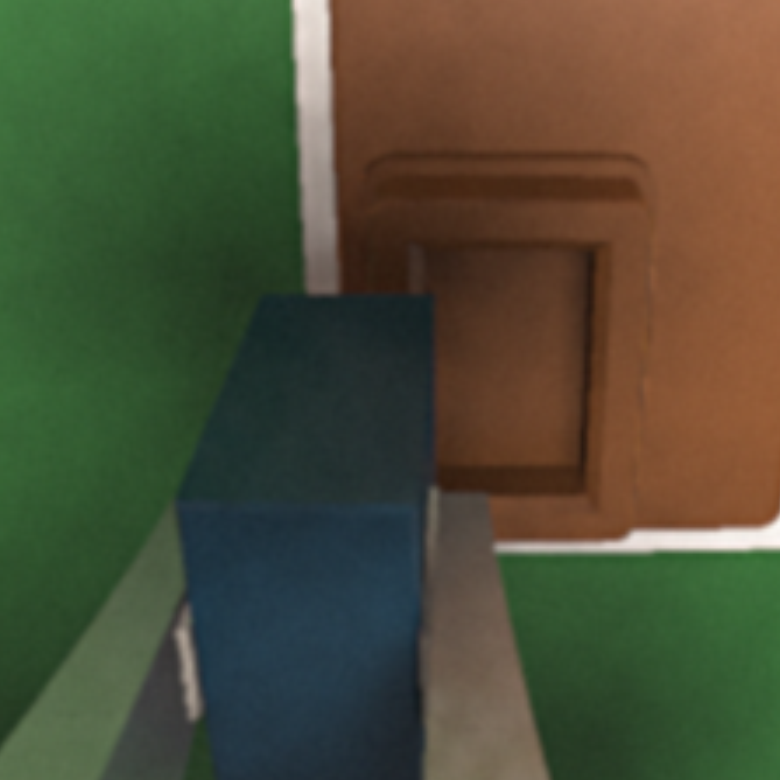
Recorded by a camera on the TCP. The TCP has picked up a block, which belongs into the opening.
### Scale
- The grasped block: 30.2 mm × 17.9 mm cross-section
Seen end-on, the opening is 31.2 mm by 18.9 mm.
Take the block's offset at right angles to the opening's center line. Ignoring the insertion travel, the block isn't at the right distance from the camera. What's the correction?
Bring it closer to the camera.
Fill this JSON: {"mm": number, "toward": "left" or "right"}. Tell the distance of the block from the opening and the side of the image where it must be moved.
{"mm": 17, "toward": "right"}
